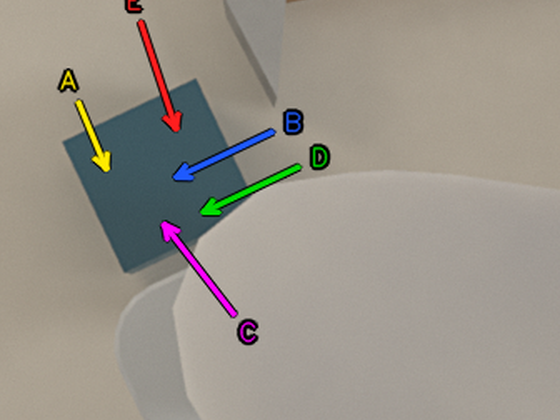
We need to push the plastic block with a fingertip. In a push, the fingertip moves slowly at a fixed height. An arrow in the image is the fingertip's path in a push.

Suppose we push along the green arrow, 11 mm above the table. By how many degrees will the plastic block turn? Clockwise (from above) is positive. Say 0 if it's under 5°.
18
